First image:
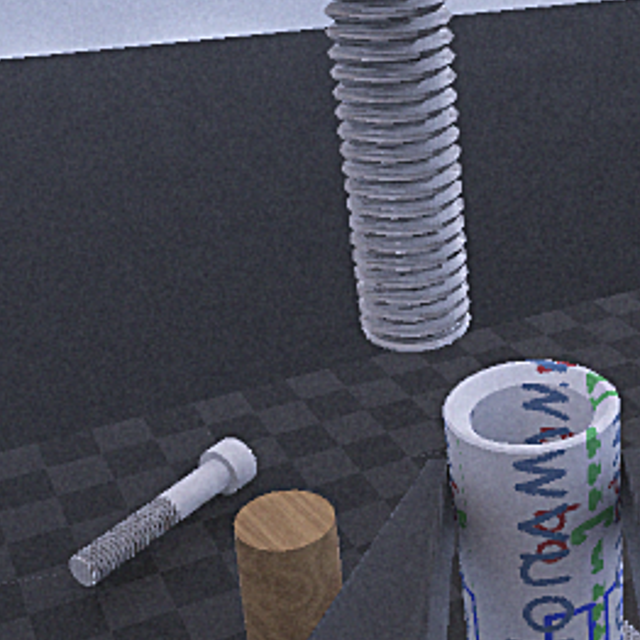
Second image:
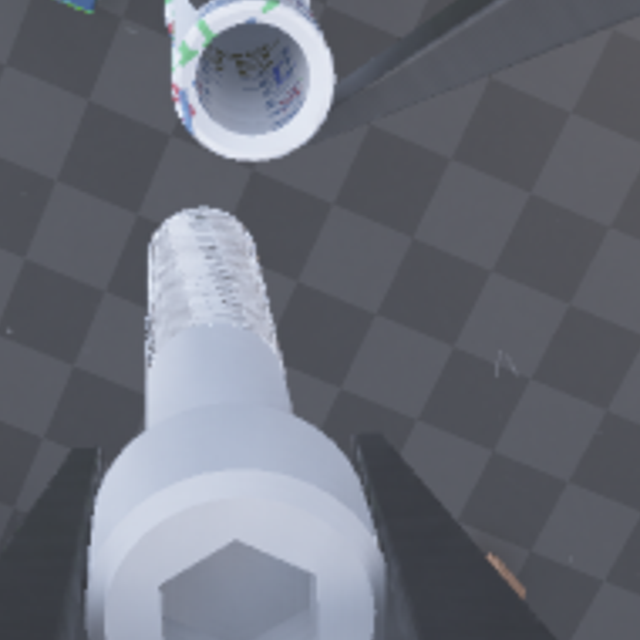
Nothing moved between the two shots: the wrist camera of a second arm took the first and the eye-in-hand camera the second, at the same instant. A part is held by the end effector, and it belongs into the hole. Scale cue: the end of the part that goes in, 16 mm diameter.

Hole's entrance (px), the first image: (531, 401)
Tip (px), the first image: (416, 326)
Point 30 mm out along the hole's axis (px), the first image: (516, 180)
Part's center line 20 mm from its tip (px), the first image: (404, 198)
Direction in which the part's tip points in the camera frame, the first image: [0.02, 0.86, 0.52]
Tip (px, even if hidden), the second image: (202, 258)
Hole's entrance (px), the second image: (253, 82)
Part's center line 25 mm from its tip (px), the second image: (208, 313)
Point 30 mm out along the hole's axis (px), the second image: (264, 136)
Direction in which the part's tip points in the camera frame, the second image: [-0.04, -0.31, 0.95]
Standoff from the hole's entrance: 0.0013 m
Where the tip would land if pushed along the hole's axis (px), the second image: (202, 255)
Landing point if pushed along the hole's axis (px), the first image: (417, 334)

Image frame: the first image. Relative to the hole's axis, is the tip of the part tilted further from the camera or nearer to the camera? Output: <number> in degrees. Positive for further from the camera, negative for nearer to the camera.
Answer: 2.4

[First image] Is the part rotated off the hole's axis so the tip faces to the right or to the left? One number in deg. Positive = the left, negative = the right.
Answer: 1.5

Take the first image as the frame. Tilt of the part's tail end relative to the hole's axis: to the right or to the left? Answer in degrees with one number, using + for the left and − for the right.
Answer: -1.5

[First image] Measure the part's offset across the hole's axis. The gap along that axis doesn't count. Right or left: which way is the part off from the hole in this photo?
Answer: It's off to the left.

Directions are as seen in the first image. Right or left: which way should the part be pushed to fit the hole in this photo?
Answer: It should be pushed to the right.

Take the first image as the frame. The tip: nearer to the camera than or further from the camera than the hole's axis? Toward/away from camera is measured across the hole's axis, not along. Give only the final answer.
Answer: Further

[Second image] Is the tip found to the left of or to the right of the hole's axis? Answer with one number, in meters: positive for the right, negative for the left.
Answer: -0.0099

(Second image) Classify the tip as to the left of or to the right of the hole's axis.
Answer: Left
